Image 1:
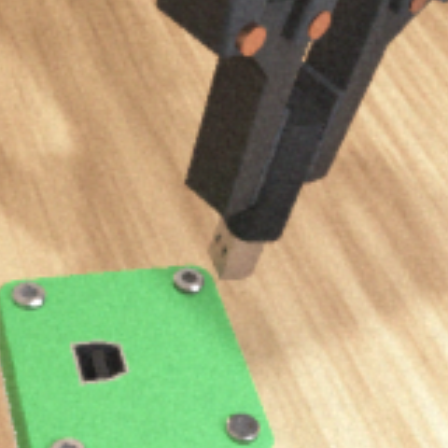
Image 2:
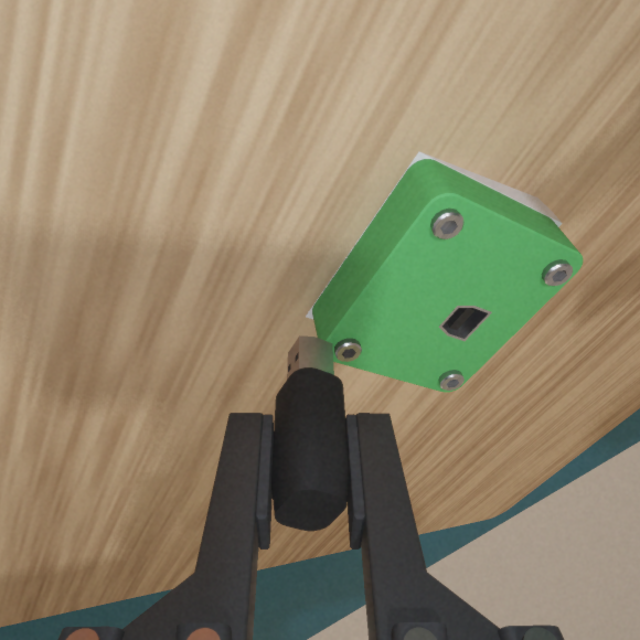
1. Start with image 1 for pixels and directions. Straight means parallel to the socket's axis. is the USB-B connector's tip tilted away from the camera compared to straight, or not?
no
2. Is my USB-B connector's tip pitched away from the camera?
No.
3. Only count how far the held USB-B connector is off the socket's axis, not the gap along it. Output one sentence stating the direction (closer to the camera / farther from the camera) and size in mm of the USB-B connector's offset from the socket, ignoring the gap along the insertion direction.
The USB-B connector is 28.1 mm farther from the camera.
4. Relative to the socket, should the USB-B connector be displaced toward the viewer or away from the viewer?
Toward the viewer
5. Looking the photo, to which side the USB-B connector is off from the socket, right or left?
Right
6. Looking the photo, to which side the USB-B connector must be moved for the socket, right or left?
Left
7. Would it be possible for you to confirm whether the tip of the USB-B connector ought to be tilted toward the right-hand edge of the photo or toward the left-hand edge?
It ought to be tilted toward the right-hand edge.
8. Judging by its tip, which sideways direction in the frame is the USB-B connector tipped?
Left
